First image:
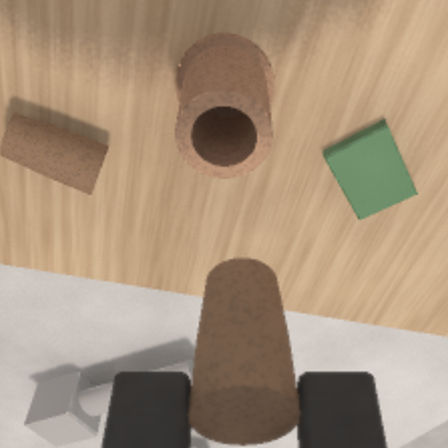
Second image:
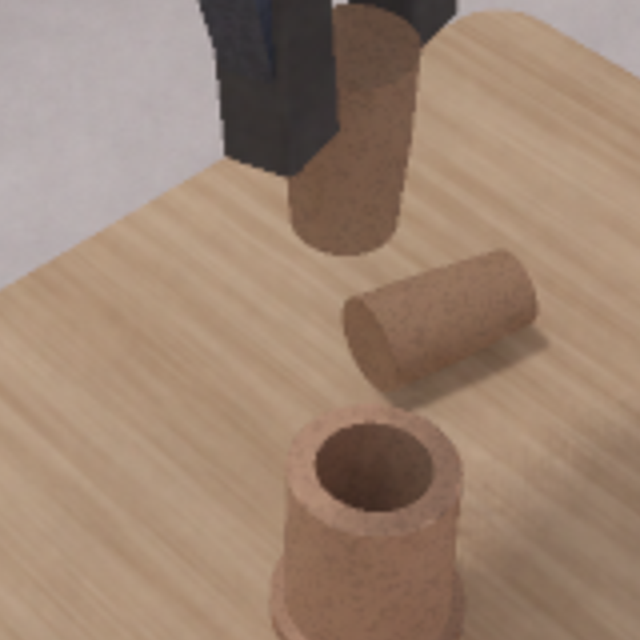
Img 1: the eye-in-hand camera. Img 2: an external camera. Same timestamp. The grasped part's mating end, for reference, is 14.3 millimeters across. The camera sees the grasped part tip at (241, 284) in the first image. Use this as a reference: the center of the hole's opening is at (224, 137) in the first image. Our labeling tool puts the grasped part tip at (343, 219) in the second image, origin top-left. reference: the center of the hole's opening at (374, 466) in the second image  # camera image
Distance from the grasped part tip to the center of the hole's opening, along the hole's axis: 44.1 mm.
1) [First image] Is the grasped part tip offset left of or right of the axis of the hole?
Right

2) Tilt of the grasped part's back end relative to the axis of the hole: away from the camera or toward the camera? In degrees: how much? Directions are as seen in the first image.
0 degrees

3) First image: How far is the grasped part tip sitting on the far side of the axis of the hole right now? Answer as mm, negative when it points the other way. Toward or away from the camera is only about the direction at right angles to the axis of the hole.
3.8

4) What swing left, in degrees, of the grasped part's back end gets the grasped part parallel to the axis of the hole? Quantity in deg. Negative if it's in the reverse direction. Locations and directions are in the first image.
0
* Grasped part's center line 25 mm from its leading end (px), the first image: (244, 413)
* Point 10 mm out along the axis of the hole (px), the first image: (223, 160)
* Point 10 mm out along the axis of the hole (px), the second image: (377, 414)
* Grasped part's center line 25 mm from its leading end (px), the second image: (350, 50)
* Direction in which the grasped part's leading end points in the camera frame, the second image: [0.08, 0.75, 0.65]
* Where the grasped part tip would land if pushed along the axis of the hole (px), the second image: (334, 470)
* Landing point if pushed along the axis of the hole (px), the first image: (239, 152)
